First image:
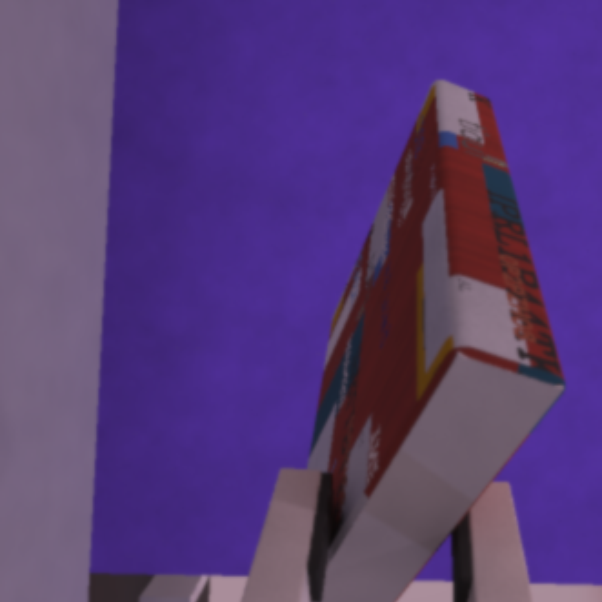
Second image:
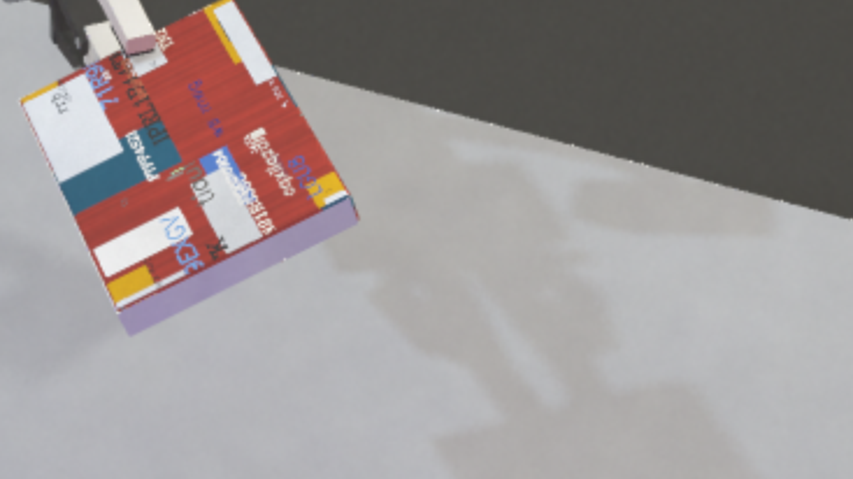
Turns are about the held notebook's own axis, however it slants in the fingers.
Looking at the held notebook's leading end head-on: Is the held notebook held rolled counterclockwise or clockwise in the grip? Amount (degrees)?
Counterclockwise, 19.6 degrees
